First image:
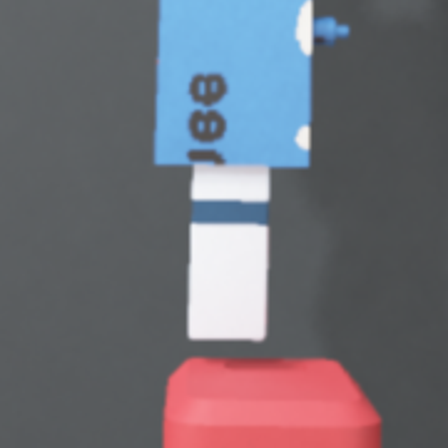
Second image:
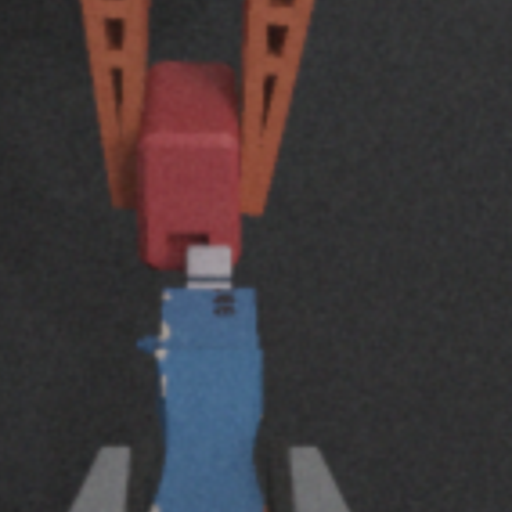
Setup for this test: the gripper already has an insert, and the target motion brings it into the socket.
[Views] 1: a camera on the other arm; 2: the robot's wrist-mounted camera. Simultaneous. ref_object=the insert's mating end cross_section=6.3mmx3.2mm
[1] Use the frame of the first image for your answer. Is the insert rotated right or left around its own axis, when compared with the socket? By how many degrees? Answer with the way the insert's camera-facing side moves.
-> 0°

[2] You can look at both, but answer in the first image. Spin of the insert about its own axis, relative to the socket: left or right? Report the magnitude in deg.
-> 0°

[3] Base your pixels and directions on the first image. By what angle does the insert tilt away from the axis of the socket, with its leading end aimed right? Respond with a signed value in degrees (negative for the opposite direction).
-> 0
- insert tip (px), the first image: (226, 336)
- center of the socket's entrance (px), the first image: (265, 366)
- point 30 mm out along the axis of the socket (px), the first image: (273, 4)
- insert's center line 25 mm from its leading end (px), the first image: (234, 36)
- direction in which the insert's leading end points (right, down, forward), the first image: [-0.02, 0.99, -0.16]
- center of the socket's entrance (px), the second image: (188, 242)
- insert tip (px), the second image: (209, 255)
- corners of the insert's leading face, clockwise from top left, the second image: (188, 246), (229, 246), (229, 264), (188, 264)
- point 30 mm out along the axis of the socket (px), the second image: (184, 347)
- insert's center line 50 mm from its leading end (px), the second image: (209, 451)
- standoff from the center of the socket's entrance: 0.0022 m
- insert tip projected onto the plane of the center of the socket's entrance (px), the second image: (209, 248)
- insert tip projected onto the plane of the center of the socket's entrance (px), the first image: (226, 364)

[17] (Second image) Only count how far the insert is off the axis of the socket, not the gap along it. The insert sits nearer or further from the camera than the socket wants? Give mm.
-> Further, 1.0 mm.

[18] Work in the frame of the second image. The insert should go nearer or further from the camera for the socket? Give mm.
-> Nearer, 1.0 mm.
